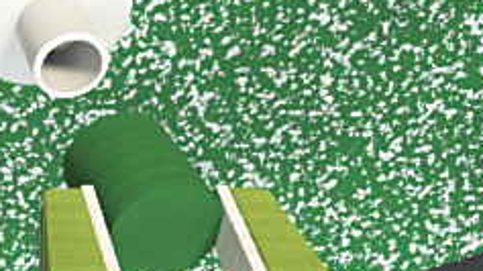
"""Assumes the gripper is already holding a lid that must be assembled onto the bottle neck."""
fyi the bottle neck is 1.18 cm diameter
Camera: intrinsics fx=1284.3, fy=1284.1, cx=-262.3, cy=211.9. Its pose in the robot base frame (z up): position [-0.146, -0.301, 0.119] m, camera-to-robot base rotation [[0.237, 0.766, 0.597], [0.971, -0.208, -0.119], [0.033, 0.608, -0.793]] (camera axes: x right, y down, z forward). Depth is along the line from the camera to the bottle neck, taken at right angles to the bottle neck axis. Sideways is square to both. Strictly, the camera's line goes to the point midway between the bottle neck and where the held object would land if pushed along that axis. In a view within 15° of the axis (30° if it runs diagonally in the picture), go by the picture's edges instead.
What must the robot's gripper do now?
Swing the lid's rear end 6° left, pivoting on its leading end. Move the lid 3.0 mm to the near side. Then push it straight on.

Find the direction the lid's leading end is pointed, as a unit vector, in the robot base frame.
[0.00, -0.10, -1.00]

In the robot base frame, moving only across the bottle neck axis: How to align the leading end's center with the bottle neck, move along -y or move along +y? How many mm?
-y, 1.0 mm

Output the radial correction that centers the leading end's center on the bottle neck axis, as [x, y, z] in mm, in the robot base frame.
[-2.8, -1.0, 0.0]

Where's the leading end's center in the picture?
(114, 157)

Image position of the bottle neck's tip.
(71, 66)

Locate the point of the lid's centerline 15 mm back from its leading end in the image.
(155, 218)

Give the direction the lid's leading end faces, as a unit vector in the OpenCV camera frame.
[-0.13, -0.58, 0.80]

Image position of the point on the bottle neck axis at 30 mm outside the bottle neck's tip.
(123, 179)

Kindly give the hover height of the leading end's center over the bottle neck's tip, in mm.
21.2 mm

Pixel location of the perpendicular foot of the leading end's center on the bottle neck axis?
(106, 143)

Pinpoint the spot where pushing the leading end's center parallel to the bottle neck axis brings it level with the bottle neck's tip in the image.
(79, 80)

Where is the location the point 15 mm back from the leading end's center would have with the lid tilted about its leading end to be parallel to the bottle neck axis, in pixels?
(144, 221)
